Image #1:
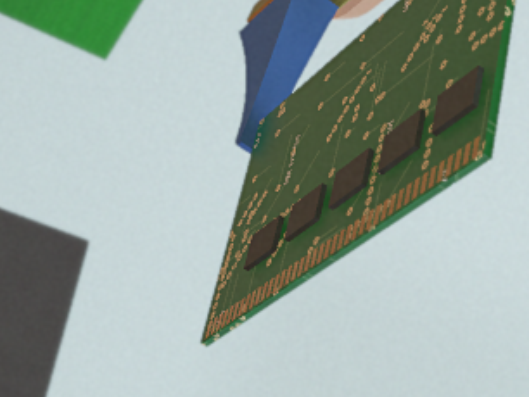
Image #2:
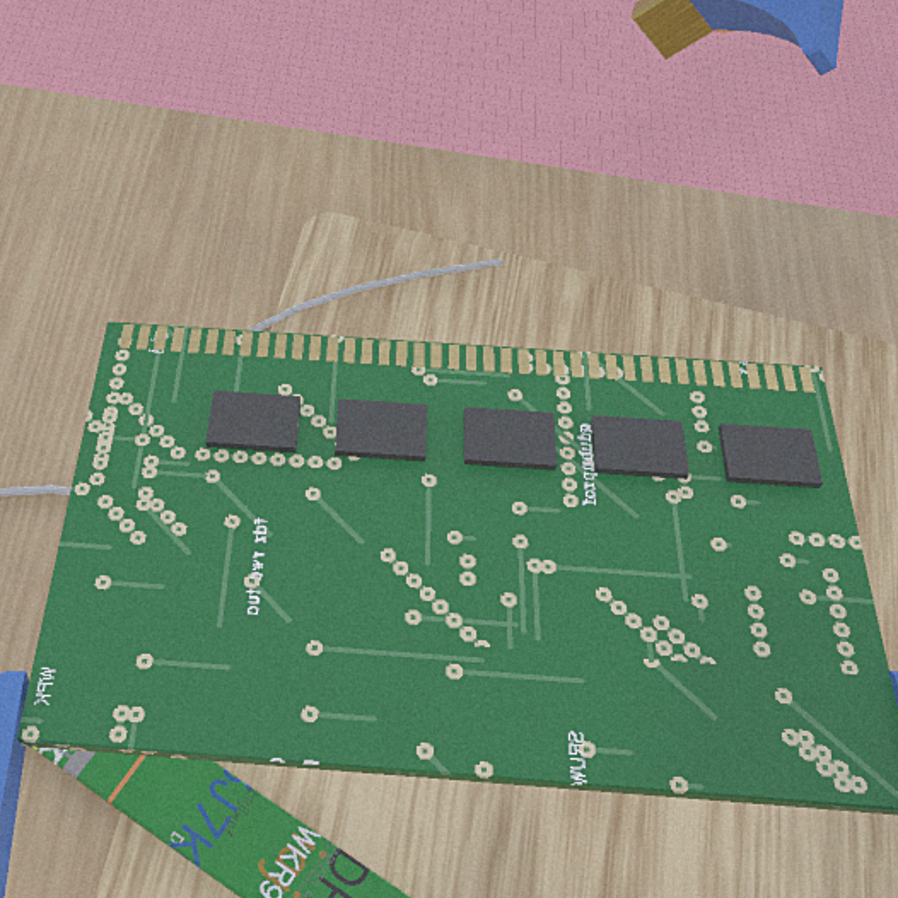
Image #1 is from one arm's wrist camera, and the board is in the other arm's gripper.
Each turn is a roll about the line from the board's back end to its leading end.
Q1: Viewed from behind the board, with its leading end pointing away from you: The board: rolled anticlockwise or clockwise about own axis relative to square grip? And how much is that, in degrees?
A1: 0 deg
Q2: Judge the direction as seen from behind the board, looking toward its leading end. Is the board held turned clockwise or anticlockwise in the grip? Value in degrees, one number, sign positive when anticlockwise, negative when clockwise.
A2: 0
